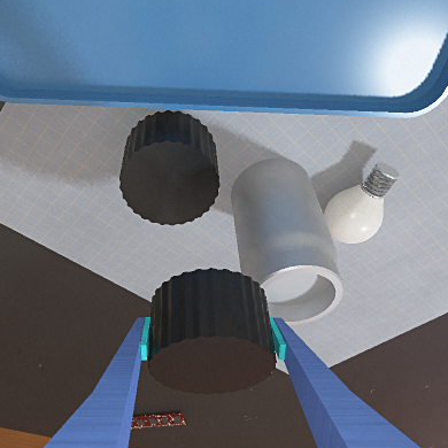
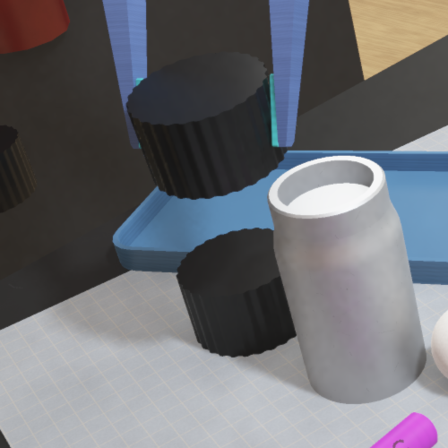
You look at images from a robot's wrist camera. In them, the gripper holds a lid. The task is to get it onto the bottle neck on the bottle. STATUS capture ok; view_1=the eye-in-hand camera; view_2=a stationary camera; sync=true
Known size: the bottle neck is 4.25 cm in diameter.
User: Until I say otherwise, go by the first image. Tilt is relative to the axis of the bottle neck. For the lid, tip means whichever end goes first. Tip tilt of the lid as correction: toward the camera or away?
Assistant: As correction, the tip should be tilted 4° away from the camera.
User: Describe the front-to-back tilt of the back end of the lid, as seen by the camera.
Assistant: Leaning away from the camera
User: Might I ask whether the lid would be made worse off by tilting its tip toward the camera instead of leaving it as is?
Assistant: Yes
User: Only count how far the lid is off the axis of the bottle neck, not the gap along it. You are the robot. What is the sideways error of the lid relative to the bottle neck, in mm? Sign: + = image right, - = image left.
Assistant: -39 mm
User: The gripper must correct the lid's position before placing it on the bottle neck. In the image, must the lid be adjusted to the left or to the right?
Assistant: To the right
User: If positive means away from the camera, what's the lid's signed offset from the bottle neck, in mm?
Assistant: -14 mm
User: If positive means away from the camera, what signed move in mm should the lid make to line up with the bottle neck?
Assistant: +14 mm
